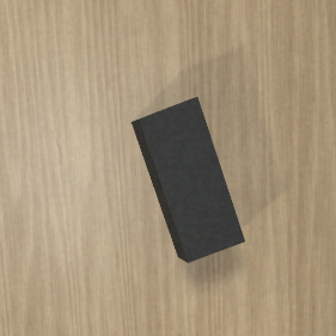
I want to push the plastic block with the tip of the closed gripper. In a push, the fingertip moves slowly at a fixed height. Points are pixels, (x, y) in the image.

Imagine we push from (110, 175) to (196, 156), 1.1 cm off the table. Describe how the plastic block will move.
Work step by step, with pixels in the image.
In the image, it goes mostly right.
The center of mass is at (187, 180).
The push's line passes above the center of mass.
Pushing right, above the center of mass, turns it clockwise.
Answer: It slides, and turns clockwise by about 30° (seen from above).
